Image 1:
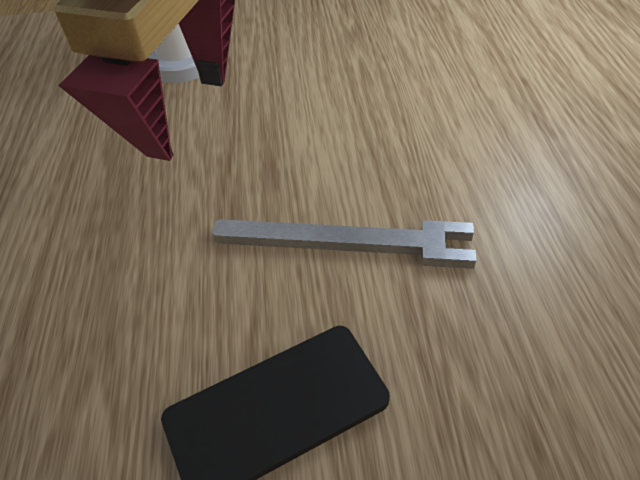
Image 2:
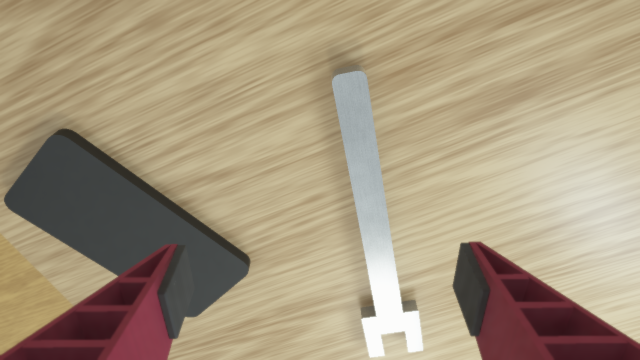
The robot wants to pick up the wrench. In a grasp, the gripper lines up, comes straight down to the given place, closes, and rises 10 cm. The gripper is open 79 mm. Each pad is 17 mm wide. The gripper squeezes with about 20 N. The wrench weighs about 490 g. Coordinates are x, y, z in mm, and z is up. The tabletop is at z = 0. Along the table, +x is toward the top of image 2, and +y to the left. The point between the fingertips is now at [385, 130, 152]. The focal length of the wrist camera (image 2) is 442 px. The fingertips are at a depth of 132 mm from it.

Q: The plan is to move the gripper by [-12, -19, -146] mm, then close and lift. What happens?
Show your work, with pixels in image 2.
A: Open fingertips: [286, 117] and [418, 116]
Their height above the table: 6 mm
Way in: clear.
The fingers overlap it by 6 mm from their tips.
Width at the pads: 23 mm
Once gripped, the pads press on it about 10° from head-on.
Weight: about 490 g
Center of mass: [378, 247], 101 mm horizontally from the middle of where it's gripped
That's more twist than the pads can resist.
Answer: It swings in the fingers, since they grip too far from its center of mass.
